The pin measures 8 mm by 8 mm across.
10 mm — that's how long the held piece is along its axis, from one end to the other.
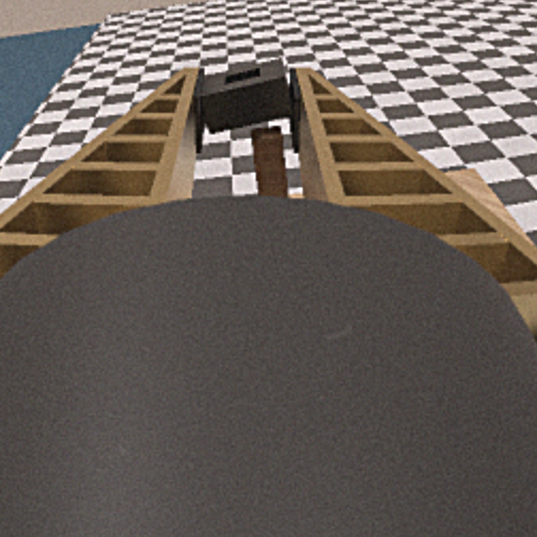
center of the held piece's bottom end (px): (252, 112)
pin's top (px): (266, 132)
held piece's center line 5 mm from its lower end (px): (247, 94)
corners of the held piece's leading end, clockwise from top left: (214, 110), (290, 92), (294, 115), (208, 135)
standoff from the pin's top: 6.3 mm
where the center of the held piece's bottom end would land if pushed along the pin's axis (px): (254, 135)
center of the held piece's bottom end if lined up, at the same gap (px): (263, 109)
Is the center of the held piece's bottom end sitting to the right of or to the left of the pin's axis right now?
left
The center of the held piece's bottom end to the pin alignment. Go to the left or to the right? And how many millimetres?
3.0 mm right
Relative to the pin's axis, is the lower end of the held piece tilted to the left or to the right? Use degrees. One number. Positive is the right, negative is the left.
7
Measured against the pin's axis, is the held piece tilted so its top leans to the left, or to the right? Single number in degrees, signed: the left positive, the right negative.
7
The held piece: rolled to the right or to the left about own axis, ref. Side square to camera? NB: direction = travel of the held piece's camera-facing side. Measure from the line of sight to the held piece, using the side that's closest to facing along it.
left
